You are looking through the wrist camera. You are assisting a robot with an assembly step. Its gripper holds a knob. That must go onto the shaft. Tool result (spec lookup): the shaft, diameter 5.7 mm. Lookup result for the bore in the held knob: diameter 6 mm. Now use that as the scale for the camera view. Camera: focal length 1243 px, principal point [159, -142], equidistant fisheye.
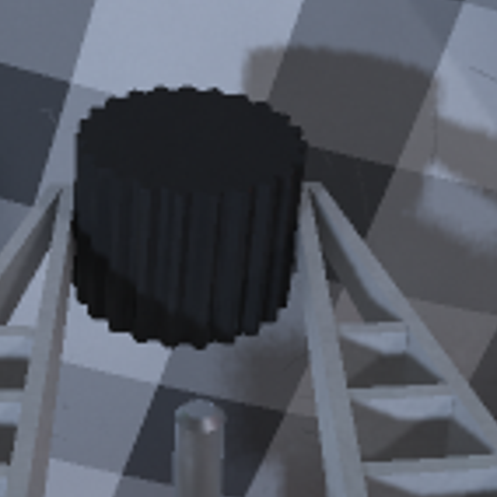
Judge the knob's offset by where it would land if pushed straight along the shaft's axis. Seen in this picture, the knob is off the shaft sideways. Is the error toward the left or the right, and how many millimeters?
Toward the left, 2.4 mm

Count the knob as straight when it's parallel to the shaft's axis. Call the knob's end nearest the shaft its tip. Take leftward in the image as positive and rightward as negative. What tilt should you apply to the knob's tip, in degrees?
-3°

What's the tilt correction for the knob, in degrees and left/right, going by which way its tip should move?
3° right
